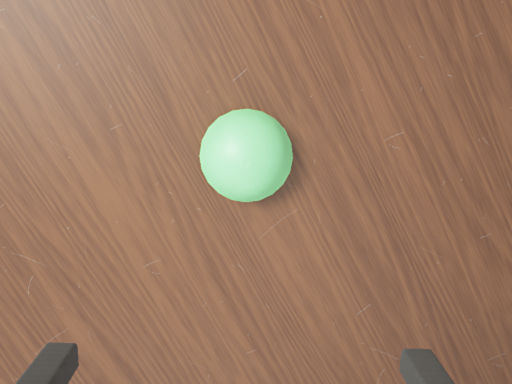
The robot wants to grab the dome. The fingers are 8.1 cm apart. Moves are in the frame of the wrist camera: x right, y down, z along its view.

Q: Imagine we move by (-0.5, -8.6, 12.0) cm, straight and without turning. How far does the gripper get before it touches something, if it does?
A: All the way

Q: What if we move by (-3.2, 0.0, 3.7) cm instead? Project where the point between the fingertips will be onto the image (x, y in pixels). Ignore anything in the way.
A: (147, 317)

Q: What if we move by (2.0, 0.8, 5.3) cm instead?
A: (300, 326)

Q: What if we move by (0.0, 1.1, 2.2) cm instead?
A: (243, 369)

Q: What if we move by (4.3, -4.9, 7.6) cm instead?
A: (350, 175)

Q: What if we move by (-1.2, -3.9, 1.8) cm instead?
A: (203, 202)

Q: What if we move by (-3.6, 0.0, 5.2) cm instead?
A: (146, 306)

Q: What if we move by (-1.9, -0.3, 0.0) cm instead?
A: (165, 347)
